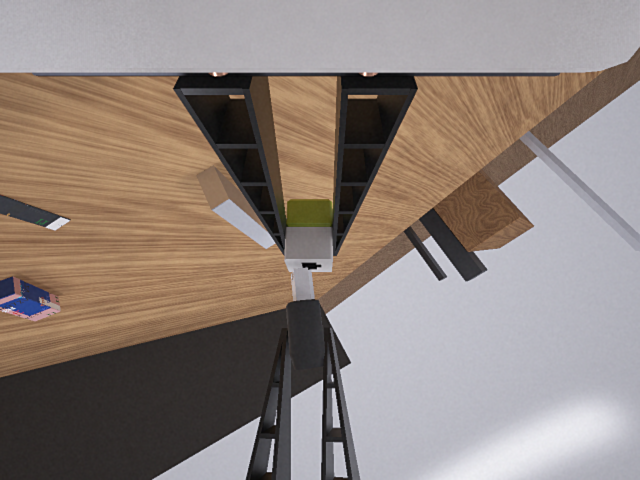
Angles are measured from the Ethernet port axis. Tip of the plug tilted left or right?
Left
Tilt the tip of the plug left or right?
Right
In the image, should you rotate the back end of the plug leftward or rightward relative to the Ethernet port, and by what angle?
Leftward, 7.2°
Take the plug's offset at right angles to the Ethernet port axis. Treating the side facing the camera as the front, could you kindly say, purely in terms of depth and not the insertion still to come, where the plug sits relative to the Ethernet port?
In front of it
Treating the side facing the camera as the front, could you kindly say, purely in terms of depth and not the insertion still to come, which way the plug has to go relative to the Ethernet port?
Toward the back
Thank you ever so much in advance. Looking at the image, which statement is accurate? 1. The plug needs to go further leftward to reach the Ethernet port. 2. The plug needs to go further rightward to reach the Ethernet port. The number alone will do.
2
